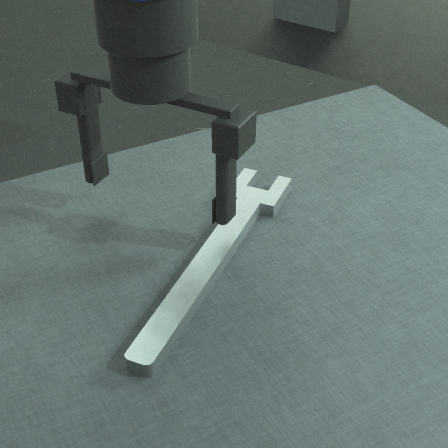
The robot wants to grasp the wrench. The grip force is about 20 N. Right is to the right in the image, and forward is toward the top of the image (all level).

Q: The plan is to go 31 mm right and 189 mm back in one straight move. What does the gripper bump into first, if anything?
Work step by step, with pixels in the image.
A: Path of the gripper's tip: [158, 197] to [187, 385]
Height above the table: 28 mm to 28 mm
Nothing is in the way.
Answer: Nothing
